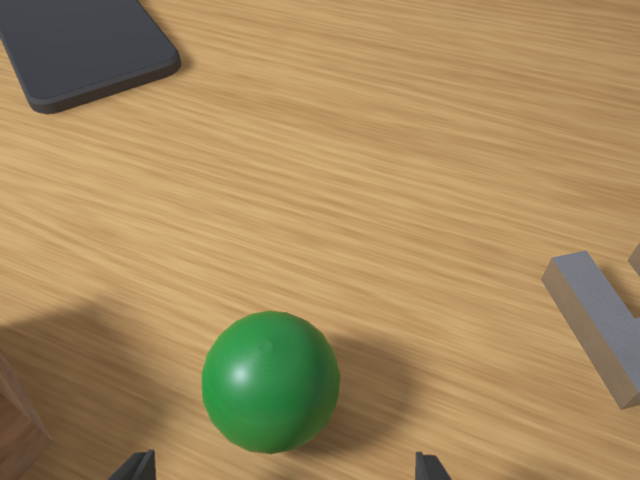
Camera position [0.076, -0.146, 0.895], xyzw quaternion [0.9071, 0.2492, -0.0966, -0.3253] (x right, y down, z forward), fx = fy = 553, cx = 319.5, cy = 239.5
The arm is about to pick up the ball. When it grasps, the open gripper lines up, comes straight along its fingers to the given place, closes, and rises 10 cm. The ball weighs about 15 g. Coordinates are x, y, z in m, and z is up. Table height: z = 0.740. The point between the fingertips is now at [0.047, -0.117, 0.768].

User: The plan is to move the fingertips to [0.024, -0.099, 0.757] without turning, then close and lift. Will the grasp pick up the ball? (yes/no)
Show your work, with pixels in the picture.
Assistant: Open fingertips: [144, 377] and [358, 378]
Their height above the table: 0.017 m
Way in: clear.
The fingers overlap it by 0.020 m from their tips.
Width at the pads: 0.036 m
Once gripped, the pads press on it head-on.
Weight: about 15 g
Center of mass: [271, 380]
The pads can hold that.
Answer: yes

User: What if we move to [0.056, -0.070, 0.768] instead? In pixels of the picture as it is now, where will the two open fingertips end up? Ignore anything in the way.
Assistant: [301, 326] and [520, 327]

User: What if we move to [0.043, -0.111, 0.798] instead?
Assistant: [122, 377] and [428, 379]
